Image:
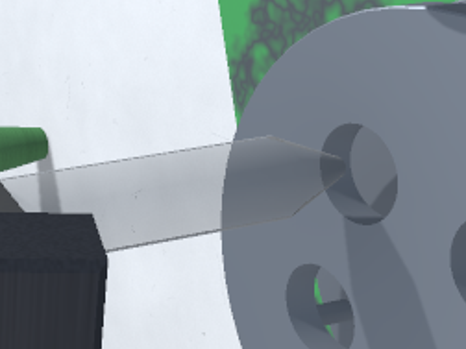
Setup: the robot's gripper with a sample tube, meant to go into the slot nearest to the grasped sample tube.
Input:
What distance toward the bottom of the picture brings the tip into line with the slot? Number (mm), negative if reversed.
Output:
+2.0

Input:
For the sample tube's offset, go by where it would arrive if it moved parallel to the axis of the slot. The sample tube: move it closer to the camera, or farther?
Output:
Closer
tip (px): x=337, y=166
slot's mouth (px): x=357, y=174
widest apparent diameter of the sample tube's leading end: 21 px
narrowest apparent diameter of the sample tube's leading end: 15 px
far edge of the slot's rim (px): x=321, y=179
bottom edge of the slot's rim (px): x=369, y=225
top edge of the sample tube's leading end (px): x=335, y=156
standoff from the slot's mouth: 1.1 mm
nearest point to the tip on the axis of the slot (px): x=352, y=175
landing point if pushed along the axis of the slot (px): x=342, y=166
